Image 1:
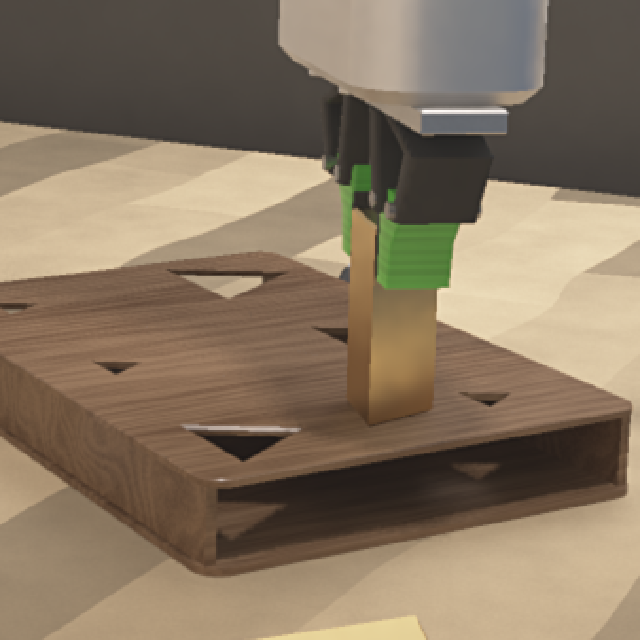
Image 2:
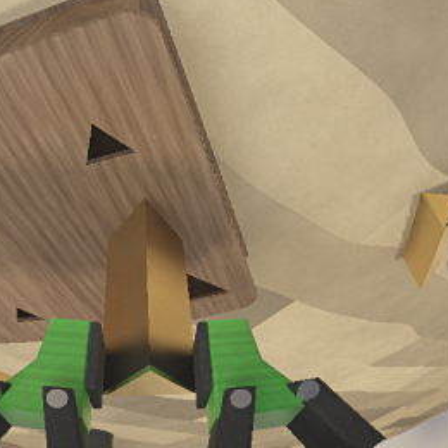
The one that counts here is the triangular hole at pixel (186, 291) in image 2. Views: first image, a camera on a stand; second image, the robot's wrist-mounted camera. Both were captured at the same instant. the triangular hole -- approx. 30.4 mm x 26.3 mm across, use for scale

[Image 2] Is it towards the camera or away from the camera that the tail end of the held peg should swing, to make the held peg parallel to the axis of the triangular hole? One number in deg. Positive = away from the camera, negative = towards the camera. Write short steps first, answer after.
If it were straight, the held peg would be seen about 49° from end-on
It's seen about 49° from end-on
Its tail end leans 49 - 49 = 0°
Answer: 0
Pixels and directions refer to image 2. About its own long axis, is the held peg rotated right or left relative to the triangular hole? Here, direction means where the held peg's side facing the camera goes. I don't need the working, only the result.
Right
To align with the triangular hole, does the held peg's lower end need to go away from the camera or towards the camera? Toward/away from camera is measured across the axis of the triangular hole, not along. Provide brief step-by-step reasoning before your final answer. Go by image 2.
Image 2: tip at (145, 225), triangular hole at (186, 291)
Image 1: tip at (382, 413), triangular hole at (242, 438)
Let g be the gap along the axis, d the offset away from image 2's camera, and s the offset to the right in image 2
s ≈ -12.6 mm
In image 2 it looks -22.6 mm out along the axis: 0.85 g + 0.52 d + 0.02 s = -22.6
In image 1 it looks 37.9 mm across the axis (right is positive): -0.96 d + 0.27 s = 37.9
Solving: g = 0.0 mm, d = -43.0 mm
Answer: Away
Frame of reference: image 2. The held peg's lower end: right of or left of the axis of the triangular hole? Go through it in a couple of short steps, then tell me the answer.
Tip at (145, 225), triangular hole at (186, 291)
Gap along the axis ≈ 0.1 mm
Pushed straight in, it lands at (145, 225)
Its miss has a component of 35.9 px left
Scale that way ≈ 2.84 px/mm
Offset = 35.9 / 2.84 = 12.6 mm
Answer: Left
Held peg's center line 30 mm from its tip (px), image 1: (386, 307)
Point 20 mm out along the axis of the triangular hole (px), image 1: (244, 365)
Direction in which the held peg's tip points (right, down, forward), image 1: [-0.01, 0.98, 0.21]
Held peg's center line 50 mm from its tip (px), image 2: (149, 370)
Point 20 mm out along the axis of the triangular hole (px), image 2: (190, 335)
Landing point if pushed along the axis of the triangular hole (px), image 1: (382, 413)
